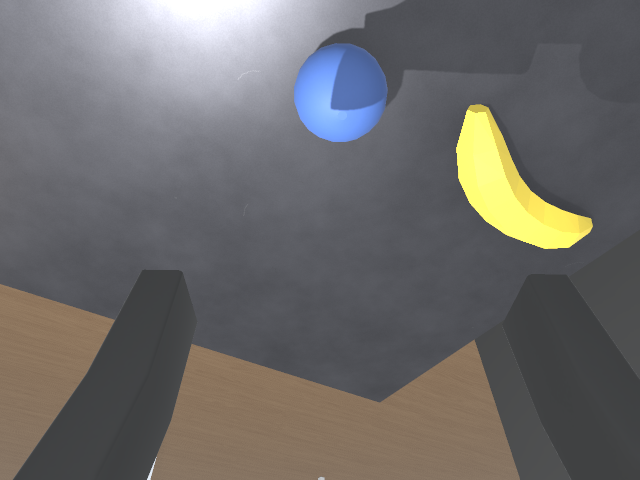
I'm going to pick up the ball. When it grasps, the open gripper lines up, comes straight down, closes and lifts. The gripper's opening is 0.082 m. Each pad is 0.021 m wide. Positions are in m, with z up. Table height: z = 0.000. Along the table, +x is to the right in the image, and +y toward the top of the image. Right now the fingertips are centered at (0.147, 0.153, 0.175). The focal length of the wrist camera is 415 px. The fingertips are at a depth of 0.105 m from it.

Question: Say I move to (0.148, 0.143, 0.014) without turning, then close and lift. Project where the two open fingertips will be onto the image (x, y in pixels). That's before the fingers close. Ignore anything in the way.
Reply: (263, 85) and (410, 88)

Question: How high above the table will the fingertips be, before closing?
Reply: 0.014 m

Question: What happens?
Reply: It's held firmly, and lifts cleanly.

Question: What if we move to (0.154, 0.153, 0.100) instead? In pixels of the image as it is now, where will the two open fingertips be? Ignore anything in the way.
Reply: (254, 147) and (465, 150)

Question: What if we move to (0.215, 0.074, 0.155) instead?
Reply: (405, 382) and (599, 384)
